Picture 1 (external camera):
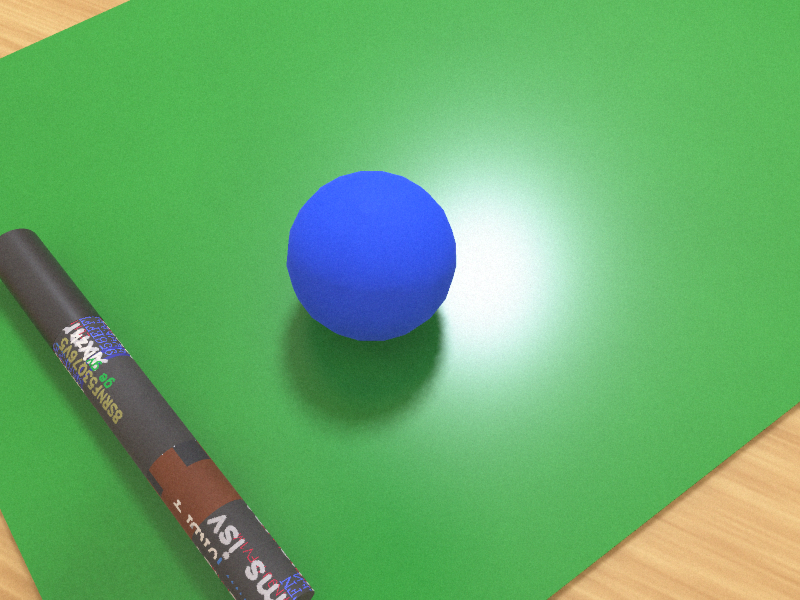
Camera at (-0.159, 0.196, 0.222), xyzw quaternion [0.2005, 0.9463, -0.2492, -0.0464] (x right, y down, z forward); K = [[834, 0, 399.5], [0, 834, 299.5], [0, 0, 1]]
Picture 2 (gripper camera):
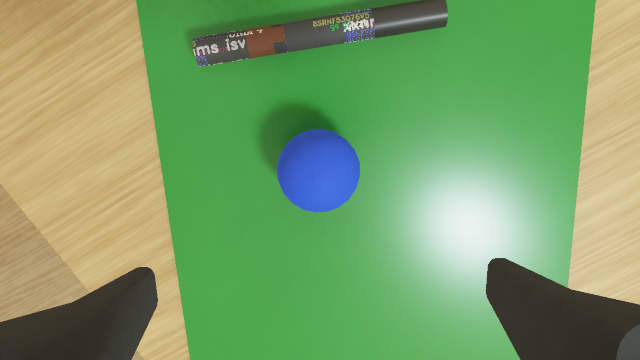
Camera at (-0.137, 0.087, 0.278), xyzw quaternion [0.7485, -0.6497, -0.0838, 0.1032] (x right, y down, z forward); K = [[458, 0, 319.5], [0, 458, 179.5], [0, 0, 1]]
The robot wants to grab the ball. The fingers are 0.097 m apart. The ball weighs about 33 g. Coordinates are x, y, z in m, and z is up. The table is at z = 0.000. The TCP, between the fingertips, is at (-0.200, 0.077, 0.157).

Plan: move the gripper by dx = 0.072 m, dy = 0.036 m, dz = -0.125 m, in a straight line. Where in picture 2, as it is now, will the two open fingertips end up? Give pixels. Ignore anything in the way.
(174, 32) and (363, 27)

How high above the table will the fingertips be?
0.031 m

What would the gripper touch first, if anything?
Nothing

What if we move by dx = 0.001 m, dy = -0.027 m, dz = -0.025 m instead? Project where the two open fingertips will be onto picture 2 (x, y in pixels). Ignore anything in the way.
(258, 259) and (537, 252)
